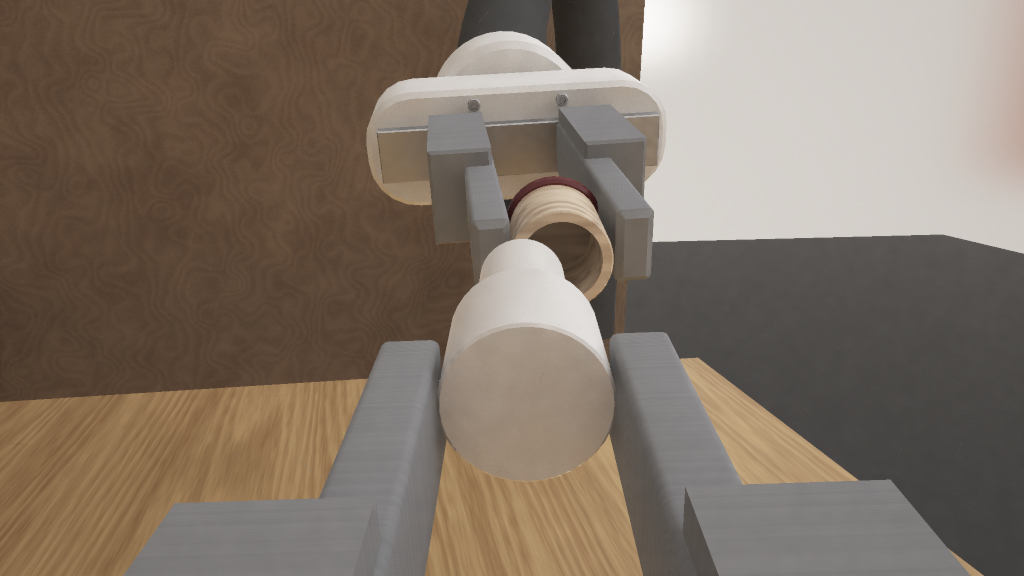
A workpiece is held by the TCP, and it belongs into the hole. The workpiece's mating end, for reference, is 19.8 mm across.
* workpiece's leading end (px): (522, 279)
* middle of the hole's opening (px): (561, 262)
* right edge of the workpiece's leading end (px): (563, 274)
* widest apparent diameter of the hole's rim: 83 px
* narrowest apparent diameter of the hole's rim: 78 px
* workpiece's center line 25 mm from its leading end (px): (523, 320)
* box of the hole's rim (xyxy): [520, 222, 602, 300]
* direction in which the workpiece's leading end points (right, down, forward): [0.00, -0.35, 0.94]
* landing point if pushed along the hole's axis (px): (521, 265)
